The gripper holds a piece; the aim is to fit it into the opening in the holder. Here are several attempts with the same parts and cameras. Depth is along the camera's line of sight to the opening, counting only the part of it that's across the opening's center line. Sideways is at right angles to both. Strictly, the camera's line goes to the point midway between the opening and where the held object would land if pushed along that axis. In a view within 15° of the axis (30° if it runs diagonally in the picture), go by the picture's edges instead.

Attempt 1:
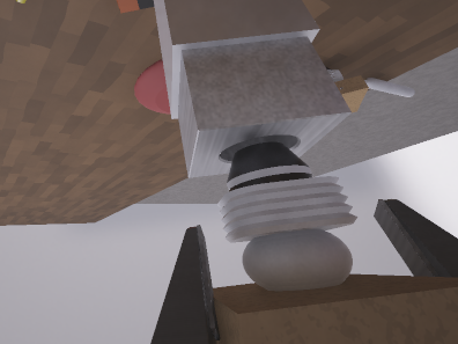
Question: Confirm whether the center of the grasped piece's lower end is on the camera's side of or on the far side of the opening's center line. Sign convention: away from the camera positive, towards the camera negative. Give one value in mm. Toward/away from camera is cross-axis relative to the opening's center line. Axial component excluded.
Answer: 0.0
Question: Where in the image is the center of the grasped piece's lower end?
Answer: [258, 151]
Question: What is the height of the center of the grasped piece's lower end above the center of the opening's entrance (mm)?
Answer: 0.1 mm

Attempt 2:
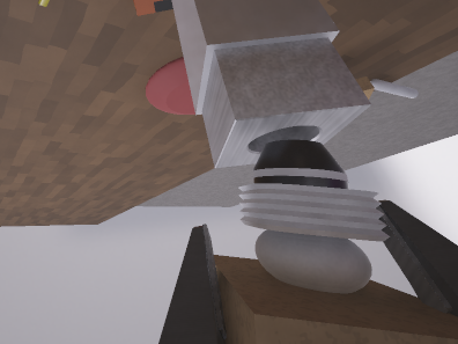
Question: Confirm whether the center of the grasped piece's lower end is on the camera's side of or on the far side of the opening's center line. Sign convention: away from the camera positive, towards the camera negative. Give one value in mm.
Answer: -11.4
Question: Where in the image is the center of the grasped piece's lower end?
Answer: [293, 145]
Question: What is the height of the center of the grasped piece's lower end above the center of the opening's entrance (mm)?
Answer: 5.3 mm

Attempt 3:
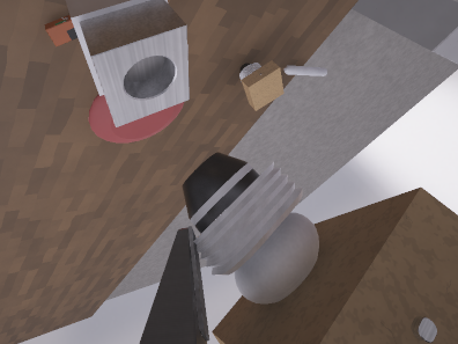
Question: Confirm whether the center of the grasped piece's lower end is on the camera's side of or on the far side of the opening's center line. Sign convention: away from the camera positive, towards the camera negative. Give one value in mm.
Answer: -1.8
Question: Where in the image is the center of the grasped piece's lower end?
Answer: [200, 169]
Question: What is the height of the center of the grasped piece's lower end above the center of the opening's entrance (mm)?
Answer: 44.4 mm
